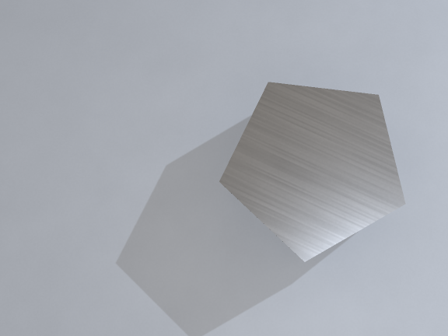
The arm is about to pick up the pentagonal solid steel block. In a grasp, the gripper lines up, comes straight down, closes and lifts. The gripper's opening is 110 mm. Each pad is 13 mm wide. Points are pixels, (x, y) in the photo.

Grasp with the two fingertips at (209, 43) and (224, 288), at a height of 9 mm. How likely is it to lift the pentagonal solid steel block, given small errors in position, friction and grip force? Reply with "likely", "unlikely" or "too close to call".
unlikely
